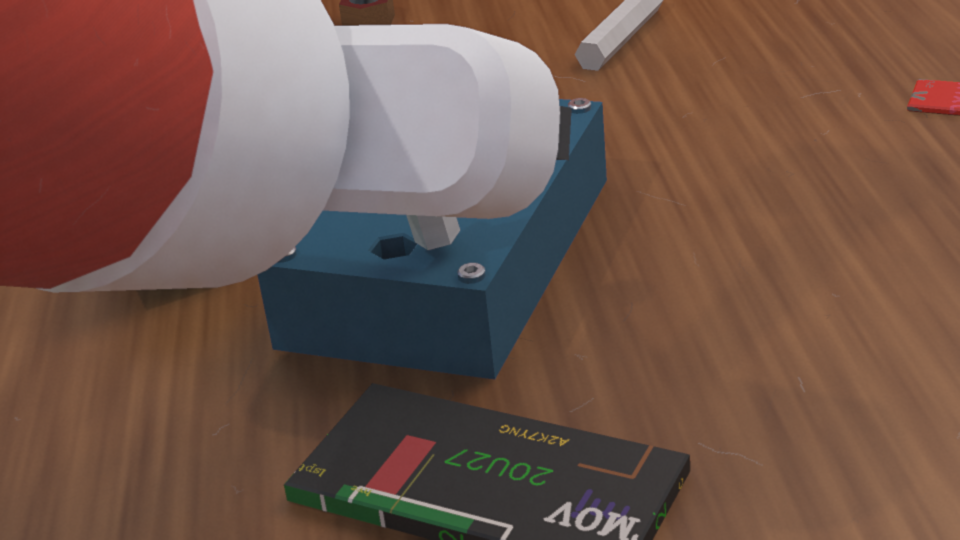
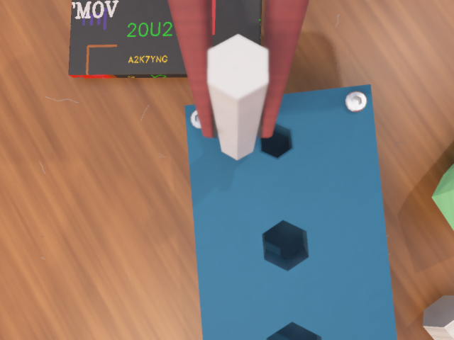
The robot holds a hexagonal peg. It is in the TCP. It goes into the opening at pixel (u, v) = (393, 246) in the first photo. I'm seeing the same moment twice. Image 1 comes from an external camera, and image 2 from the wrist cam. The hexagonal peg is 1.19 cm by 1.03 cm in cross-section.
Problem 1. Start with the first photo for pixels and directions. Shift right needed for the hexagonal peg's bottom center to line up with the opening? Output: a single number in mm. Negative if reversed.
-11.5

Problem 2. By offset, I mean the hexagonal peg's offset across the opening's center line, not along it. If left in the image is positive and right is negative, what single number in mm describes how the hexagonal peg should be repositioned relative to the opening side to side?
+11.5 mm

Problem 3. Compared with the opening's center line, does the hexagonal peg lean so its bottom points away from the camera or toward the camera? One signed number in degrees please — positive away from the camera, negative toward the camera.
3

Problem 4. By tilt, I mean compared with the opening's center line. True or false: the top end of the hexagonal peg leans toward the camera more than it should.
True

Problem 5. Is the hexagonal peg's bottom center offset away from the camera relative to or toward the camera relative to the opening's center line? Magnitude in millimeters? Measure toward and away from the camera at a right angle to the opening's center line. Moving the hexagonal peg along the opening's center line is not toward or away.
Toward, 5.4 mm

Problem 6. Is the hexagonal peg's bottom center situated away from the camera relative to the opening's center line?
No

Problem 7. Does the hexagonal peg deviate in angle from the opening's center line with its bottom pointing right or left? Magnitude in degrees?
Right, 9°
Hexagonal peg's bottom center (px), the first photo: (437, 236)
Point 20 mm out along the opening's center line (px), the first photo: (383, 178)
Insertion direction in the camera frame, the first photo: [0.09, 0.85, 0.53]
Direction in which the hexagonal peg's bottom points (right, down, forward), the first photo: [0.23, 0.79, 0.57]
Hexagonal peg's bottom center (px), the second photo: (237, 142)
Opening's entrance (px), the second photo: (275, 140)
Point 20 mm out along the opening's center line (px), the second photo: (276, 131)
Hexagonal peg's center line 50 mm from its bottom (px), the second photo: (237, 82)
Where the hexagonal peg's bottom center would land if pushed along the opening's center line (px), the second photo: (238, 144)
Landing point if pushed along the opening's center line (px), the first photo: (439, 250)

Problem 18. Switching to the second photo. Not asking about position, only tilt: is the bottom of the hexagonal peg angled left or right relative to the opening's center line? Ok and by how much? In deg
Left, 6°

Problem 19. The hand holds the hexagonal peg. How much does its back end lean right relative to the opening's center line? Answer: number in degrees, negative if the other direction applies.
6
